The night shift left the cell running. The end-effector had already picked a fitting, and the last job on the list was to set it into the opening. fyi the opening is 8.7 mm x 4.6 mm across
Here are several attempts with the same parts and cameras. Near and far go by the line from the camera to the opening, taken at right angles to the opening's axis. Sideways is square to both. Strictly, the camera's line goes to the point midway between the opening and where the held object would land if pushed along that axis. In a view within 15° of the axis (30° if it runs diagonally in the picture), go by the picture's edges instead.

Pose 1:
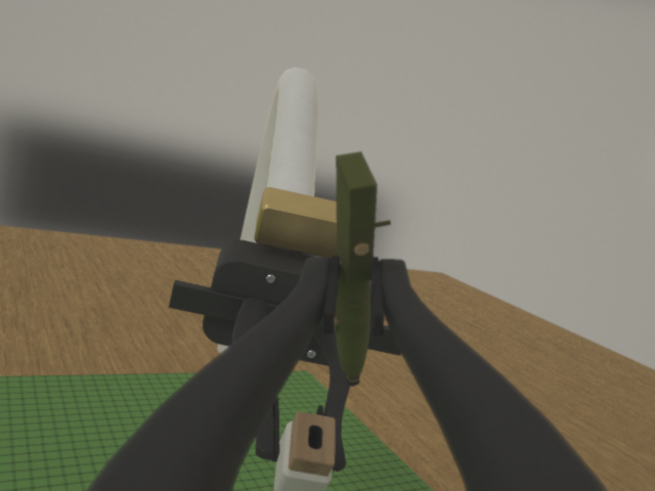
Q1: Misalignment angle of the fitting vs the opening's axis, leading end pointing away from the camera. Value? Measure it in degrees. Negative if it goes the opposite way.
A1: 13

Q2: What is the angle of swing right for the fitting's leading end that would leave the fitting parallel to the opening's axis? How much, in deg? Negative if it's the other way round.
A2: -13

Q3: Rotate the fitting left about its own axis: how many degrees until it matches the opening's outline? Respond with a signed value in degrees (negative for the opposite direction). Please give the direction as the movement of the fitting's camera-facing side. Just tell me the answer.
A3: 16

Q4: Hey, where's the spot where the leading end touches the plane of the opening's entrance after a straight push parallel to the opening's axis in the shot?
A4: x=320, y=439

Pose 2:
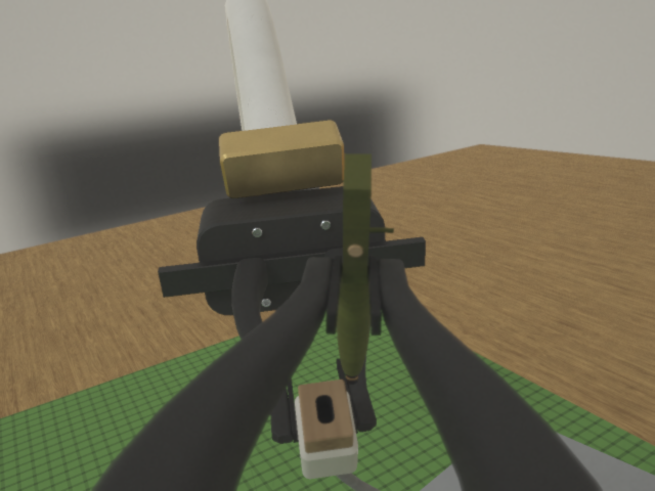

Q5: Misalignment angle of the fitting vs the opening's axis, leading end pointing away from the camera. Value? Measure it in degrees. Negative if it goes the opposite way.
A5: 0

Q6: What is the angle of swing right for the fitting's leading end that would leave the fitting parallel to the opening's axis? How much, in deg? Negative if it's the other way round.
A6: 0

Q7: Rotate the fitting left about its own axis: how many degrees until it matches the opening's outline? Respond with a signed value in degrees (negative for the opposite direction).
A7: -11

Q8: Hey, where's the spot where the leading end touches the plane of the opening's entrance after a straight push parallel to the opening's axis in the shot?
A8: x=352, y=376

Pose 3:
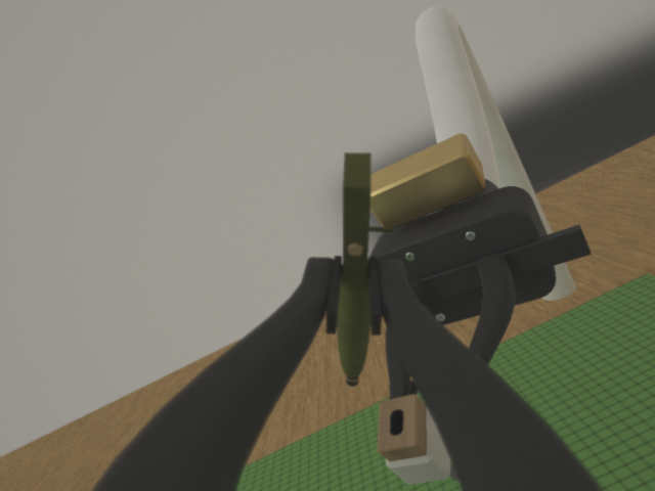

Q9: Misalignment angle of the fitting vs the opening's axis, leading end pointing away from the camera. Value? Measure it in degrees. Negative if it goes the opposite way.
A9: 23

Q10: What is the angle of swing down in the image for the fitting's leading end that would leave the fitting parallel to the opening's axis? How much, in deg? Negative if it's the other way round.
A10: -23

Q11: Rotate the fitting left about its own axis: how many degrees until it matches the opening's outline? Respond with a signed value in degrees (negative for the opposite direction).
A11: 3

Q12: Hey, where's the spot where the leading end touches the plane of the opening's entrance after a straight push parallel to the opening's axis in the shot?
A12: x=394, y=419

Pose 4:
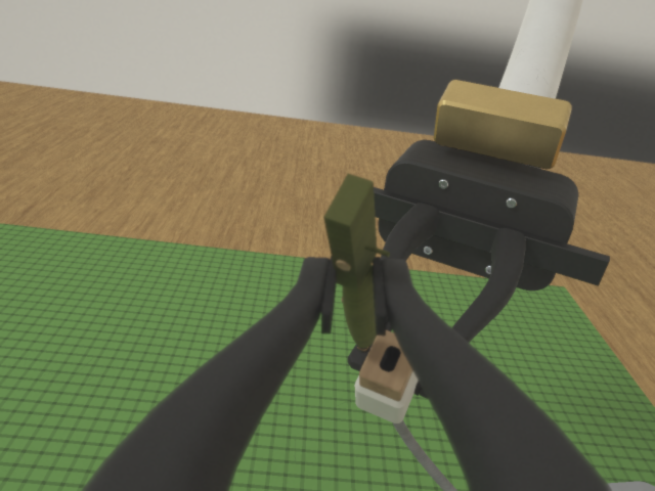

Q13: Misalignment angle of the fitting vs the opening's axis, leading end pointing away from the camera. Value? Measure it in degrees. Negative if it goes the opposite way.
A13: 7

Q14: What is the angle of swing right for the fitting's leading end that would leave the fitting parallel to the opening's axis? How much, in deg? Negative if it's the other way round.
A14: -2

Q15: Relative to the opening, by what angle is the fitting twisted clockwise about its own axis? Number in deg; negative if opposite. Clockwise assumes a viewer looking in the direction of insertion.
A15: 0

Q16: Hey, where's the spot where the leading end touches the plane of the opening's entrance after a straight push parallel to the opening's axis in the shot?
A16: x=366, y=347

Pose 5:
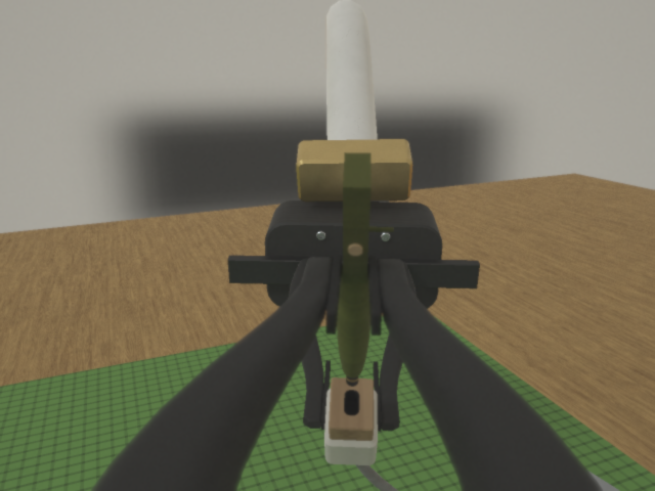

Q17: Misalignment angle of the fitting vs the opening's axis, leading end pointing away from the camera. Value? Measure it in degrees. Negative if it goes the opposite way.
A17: 0

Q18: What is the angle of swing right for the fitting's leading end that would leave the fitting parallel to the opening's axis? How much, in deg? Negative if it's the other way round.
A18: 0

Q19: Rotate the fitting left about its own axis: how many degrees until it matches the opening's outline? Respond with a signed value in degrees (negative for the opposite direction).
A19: 0

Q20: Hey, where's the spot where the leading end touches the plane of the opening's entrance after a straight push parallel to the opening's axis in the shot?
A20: x=351, y=402

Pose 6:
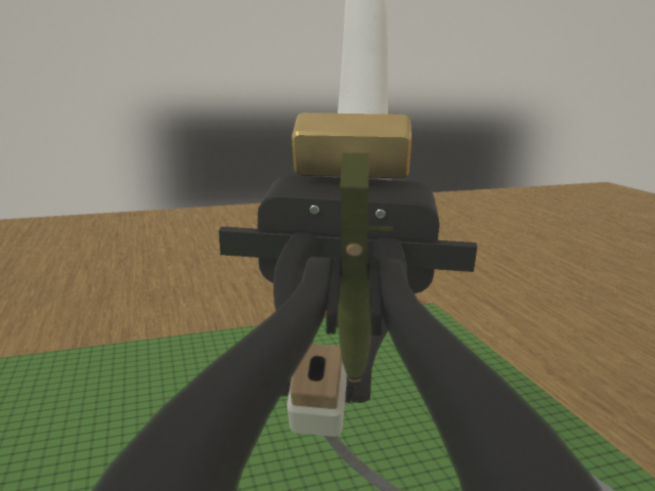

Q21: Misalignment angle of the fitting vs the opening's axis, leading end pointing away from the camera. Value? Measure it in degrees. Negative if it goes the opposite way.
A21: 0

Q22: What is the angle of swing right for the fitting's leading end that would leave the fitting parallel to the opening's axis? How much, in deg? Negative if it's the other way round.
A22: -1

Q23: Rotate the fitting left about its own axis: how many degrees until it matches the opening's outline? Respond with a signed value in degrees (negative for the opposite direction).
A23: 3

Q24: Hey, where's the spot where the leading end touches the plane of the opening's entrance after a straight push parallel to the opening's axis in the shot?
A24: x=354, y=378

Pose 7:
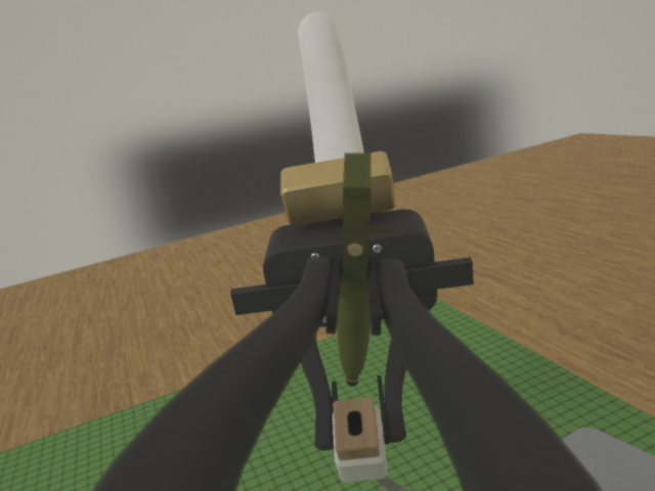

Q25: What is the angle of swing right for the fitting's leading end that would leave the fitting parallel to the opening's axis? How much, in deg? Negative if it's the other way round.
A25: 7

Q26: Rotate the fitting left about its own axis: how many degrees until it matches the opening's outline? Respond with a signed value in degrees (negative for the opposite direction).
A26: -5

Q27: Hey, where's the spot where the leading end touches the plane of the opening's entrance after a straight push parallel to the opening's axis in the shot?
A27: x=362, y=421

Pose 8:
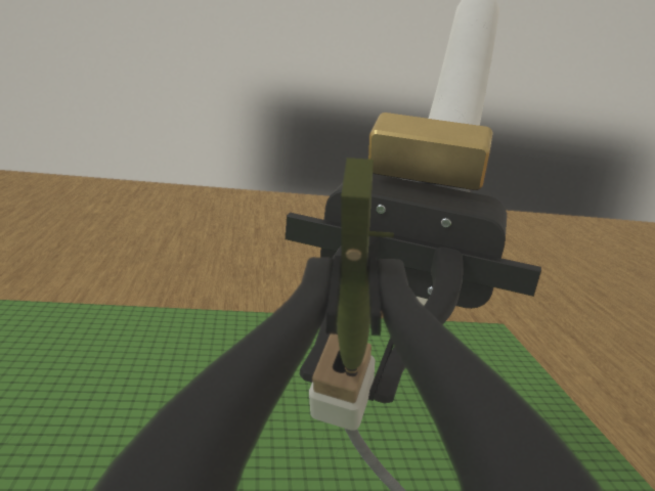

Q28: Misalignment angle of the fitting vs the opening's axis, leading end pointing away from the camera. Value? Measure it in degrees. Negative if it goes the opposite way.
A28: 4

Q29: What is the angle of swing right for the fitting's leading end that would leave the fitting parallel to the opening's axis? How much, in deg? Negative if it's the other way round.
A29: 0

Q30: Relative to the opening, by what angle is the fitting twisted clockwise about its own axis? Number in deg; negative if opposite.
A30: -12

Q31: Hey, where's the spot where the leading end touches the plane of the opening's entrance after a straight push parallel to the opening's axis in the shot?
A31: x=352, y=371
